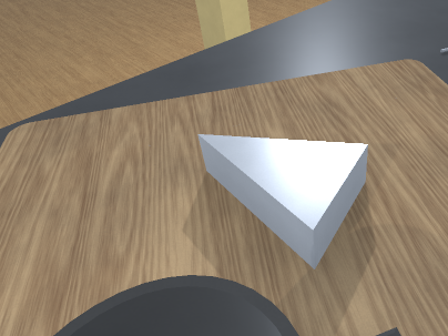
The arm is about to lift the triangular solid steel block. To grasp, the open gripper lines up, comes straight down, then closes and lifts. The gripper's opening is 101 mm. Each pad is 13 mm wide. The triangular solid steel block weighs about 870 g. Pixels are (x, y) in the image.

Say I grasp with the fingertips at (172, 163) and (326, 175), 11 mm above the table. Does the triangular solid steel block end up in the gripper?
No.
